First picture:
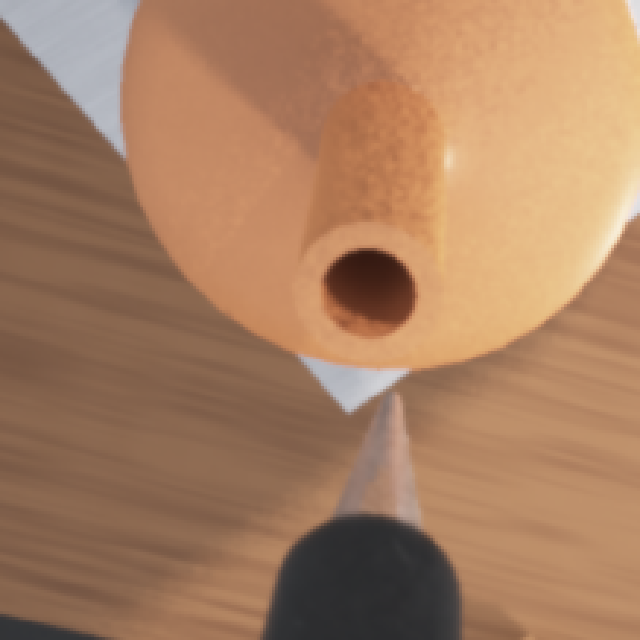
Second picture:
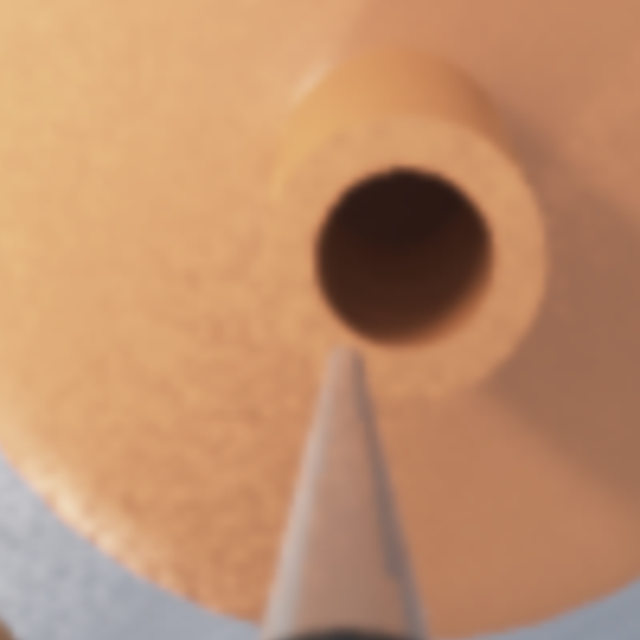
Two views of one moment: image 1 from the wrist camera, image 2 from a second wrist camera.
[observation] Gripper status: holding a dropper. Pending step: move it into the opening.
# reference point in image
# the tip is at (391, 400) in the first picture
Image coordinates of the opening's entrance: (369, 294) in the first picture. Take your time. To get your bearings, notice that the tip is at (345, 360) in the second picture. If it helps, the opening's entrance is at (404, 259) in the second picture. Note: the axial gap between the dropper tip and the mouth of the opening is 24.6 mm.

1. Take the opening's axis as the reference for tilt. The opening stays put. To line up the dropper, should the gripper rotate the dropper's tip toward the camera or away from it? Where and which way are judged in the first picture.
Rotate the tip 11° toward the camera.

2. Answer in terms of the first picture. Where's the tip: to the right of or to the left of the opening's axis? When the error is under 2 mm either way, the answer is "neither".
right

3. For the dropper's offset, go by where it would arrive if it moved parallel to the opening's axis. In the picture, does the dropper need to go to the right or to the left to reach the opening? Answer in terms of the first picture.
It needs to go to the left.

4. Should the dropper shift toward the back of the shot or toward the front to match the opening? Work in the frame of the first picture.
Toward the back

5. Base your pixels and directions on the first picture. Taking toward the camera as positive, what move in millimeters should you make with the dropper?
-1.5 mm

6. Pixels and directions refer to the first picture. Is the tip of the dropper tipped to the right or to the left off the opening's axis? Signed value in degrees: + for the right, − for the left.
1

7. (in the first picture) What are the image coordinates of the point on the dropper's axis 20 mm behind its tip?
(382, 478)

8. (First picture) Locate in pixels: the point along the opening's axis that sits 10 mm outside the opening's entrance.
(364, 339)

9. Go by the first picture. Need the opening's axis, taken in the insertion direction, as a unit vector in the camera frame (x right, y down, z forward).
[0.00, -0.58, 0.81]

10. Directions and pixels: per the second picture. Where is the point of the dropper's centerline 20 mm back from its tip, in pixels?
(345, 530)

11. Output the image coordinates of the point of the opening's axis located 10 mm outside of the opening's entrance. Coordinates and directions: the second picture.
(406, 286)

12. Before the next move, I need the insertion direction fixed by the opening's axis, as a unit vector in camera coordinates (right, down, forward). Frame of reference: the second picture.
[0.00, -0.29, 0.96]

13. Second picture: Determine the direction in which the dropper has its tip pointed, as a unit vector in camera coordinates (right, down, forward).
[0.00, -0.47, 0.89]

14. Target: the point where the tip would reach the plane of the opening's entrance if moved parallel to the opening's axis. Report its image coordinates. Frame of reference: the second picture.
(347, 284)

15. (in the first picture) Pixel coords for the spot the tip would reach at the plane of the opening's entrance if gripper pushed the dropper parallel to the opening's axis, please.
(399, 281)

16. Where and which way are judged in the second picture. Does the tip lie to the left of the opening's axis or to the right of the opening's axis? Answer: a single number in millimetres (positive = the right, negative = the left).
-2.9
